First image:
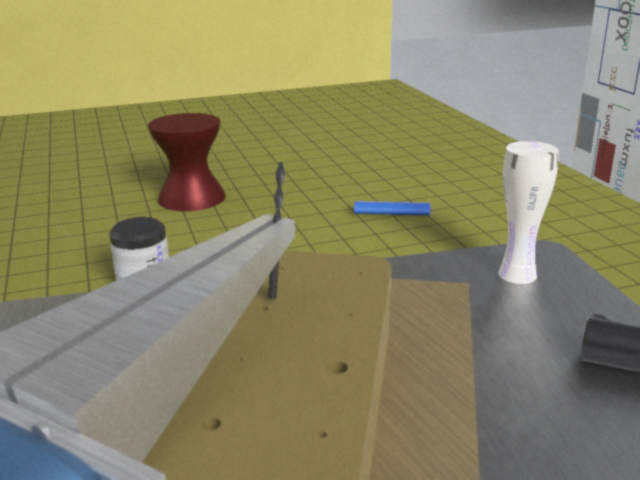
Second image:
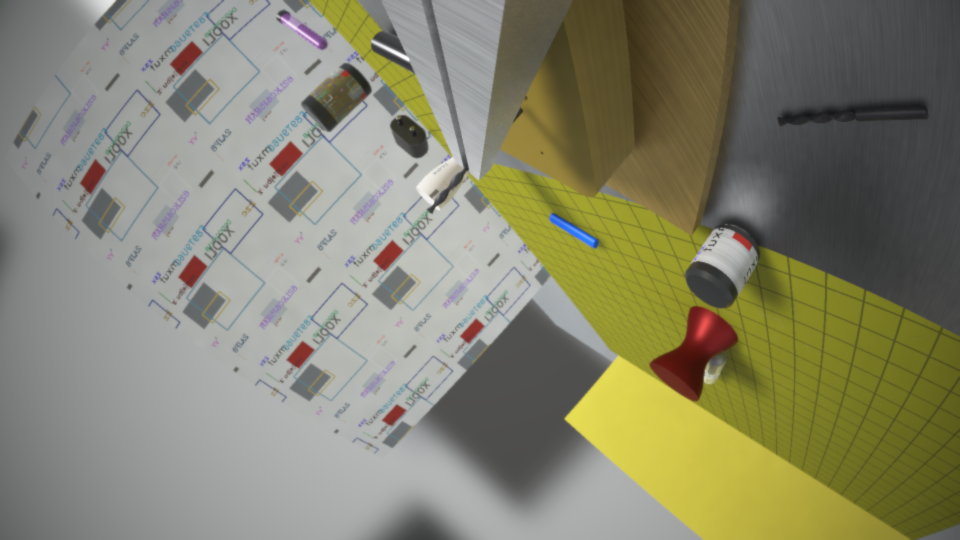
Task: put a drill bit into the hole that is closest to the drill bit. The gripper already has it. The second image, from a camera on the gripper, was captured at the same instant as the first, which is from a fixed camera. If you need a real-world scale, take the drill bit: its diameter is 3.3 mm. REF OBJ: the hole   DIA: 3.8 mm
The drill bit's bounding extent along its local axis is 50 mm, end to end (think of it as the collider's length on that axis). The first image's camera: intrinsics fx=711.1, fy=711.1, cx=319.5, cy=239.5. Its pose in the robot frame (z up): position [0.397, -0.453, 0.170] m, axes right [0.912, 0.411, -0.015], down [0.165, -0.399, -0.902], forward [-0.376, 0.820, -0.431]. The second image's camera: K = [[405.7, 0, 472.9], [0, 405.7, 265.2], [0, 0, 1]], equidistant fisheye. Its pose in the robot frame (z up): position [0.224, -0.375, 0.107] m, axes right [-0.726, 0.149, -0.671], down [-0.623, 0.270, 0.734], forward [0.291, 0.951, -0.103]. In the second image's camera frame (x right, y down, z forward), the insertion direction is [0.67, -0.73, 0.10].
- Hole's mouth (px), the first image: (262,308)
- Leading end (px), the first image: (272,298)
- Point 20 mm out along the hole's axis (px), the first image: (260,259)
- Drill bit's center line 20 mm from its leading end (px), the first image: (275,245)
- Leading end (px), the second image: (520,108)
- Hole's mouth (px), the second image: (523,97)
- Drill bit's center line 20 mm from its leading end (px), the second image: (484,148)
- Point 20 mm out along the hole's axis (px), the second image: (486,133)
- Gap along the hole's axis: 1.5 mm
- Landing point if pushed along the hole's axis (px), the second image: (522,105)
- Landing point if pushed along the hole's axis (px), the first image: (272,301)

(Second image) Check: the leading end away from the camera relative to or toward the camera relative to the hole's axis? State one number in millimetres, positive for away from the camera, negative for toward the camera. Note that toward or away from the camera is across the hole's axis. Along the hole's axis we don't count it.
5.4

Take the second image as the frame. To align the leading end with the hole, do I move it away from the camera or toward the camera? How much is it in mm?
5.4 mm toward

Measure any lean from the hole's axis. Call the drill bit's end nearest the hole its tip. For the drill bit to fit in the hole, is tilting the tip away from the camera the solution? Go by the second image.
Yes

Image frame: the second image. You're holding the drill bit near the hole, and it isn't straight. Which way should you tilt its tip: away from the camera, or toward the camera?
away
